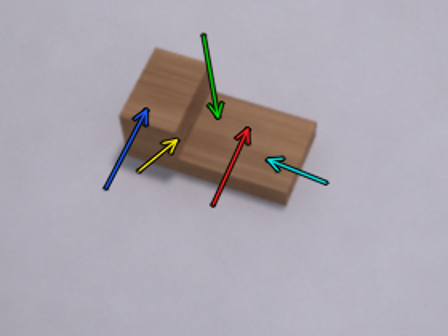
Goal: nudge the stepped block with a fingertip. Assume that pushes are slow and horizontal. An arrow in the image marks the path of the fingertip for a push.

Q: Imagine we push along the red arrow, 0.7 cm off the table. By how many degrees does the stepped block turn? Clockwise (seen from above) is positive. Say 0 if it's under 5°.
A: -46
